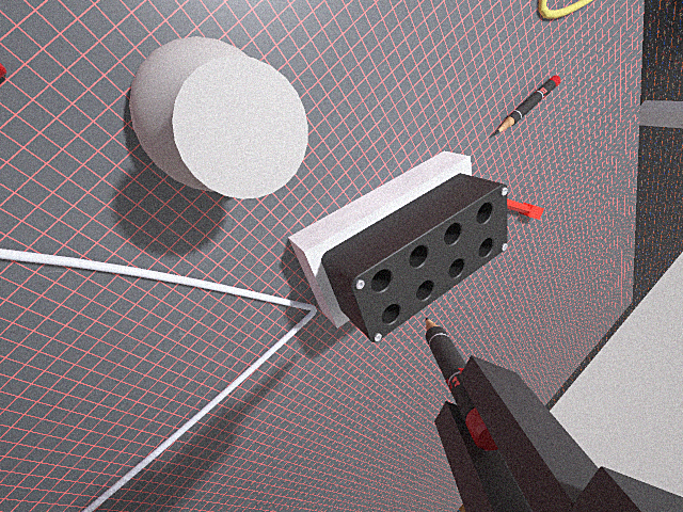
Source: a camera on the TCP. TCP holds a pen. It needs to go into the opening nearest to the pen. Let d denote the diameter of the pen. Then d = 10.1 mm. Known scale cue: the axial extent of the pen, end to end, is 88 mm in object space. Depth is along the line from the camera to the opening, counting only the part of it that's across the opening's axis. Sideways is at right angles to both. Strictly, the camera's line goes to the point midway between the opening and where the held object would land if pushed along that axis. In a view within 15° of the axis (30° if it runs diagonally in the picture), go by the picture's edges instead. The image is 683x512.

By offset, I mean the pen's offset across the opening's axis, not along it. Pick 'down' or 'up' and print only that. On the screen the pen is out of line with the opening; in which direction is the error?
down
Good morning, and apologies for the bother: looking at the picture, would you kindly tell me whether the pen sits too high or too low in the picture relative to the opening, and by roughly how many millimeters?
Too low, by 1.6 mm
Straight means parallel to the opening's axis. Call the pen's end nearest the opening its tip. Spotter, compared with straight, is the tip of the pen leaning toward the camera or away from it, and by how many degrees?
Away from the camera, 32°
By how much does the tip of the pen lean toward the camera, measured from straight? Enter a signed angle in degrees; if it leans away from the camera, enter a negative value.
-32°
